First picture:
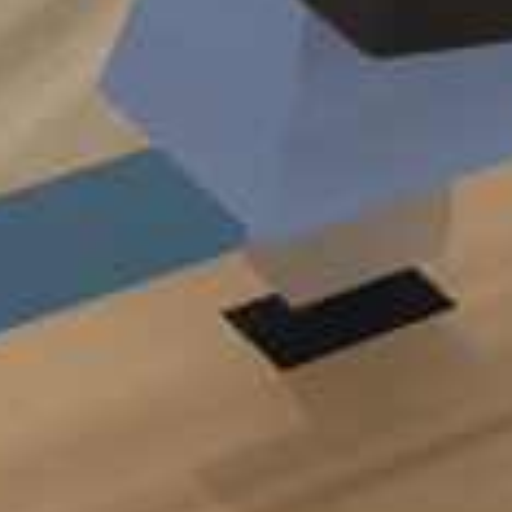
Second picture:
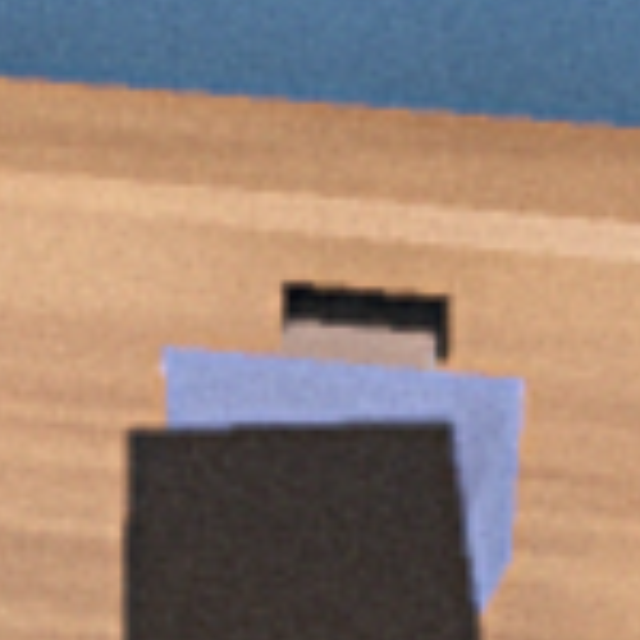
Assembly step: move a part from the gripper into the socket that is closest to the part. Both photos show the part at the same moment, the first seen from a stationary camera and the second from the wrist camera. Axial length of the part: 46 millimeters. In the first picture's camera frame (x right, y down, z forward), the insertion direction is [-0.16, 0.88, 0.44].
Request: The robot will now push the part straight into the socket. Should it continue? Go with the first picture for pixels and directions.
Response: Yes. It's lined up and straight, so push it straight in.
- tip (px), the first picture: x=345, y=261
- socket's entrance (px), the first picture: x=340, y=309
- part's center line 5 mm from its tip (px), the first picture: x=354, y=173
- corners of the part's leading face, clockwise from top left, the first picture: x=247, y=266, x=395, y=214, x=441, y=255, x=293, y=309
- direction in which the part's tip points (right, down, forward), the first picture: [-0.16, 0.88, 0.44]
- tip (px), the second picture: x=360, y=353
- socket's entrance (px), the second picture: x=366, y=322
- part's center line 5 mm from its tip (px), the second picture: x=349, y=410
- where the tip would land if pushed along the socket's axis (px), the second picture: x=366, y=322
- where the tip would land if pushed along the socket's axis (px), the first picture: x=340, y=309
